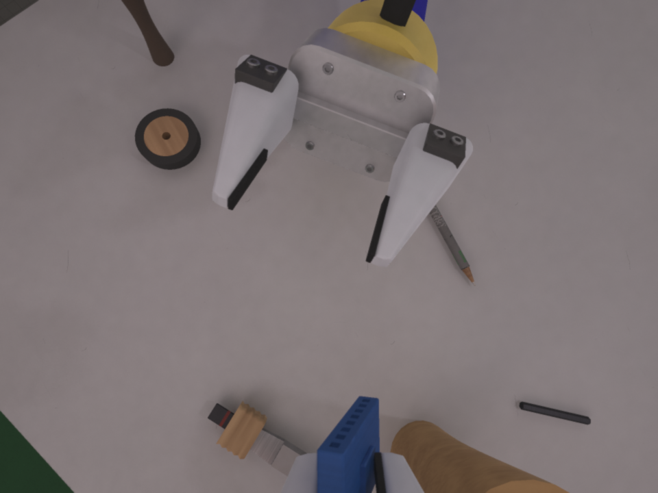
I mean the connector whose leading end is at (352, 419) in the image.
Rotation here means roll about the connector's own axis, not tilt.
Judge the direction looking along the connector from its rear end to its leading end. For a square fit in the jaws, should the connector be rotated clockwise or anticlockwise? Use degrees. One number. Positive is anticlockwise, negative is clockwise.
-20
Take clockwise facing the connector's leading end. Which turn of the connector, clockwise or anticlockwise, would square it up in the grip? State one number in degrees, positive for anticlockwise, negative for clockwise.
20
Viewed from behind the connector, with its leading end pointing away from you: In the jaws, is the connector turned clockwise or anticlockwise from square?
anticlockwise
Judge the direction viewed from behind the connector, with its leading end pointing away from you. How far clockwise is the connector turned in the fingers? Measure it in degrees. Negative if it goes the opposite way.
-20
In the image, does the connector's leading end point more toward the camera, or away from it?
toward
